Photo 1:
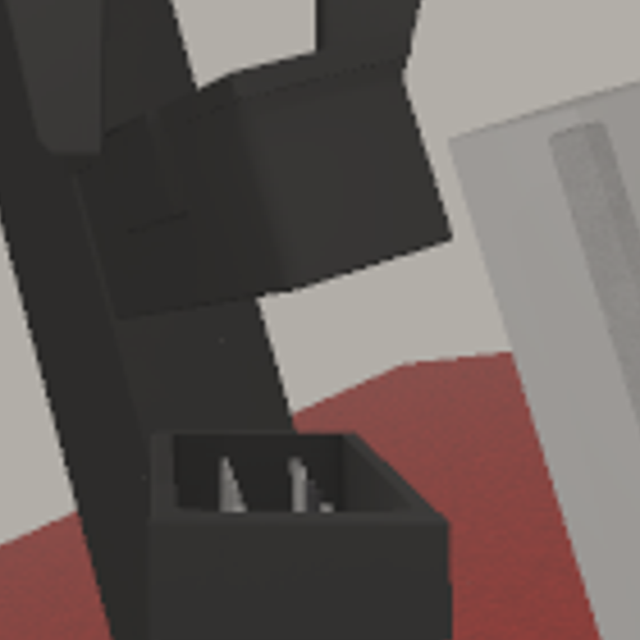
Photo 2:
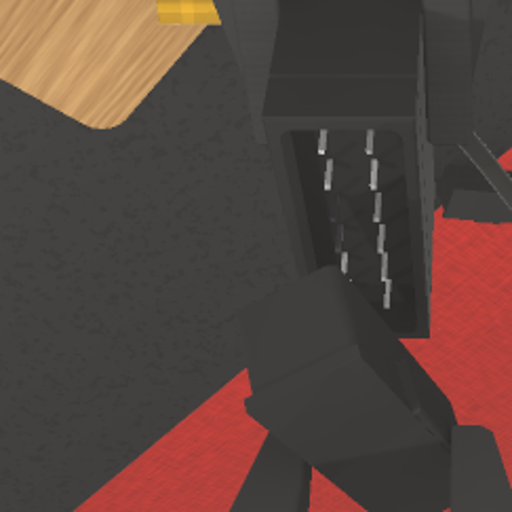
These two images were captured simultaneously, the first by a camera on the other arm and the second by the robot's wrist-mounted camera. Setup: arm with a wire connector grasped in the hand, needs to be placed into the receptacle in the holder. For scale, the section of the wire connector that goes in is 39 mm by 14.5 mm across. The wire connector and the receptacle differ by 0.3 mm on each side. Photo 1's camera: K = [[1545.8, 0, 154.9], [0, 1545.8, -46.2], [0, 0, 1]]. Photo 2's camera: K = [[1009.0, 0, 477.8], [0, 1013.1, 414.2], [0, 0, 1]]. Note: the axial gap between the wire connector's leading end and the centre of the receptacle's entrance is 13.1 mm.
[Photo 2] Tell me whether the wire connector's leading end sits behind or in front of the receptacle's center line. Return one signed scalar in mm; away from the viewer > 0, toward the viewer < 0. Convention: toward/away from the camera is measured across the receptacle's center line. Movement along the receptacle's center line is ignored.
9.5
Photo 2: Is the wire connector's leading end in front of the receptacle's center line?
No
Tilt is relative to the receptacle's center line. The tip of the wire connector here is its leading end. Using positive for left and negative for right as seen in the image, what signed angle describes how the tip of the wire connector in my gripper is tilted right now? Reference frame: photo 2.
16°
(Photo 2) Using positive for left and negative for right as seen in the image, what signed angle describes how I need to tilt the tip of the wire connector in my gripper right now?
-16°
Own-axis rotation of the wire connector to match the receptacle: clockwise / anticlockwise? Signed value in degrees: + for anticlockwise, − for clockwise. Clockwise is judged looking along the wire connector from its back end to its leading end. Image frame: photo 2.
-21
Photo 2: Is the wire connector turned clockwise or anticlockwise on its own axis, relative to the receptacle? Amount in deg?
Anticlockwise, 21°
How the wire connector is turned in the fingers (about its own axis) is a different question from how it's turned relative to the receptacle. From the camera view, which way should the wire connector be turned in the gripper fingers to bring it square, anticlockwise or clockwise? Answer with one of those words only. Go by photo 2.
clockwise
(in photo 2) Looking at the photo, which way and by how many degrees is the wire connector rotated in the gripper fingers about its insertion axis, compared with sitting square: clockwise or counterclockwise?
counterclockwise, 21°
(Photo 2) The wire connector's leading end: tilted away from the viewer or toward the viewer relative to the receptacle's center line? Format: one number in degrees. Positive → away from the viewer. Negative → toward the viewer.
3
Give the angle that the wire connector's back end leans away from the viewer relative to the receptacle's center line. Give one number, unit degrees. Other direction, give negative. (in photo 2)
-3
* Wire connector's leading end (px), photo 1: [267, 284]
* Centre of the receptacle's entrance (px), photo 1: [273, 465]
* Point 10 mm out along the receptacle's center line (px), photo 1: [271, 329]
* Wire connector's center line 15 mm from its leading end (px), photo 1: [216, 110]
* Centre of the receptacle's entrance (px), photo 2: [356, 243]
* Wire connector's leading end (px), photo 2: [354, 362]
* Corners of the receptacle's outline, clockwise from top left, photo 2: [277, 130], [402, 130], [418, 333], [320, 333]
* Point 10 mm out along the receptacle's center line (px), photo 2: [351, 299]
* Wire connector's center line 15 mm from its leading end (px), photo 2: [378, 451]
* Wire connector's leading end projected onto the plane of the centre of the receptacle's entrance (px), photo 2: [360, 289]
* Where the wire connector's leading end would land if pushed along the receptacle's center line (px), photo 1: [269, 448]
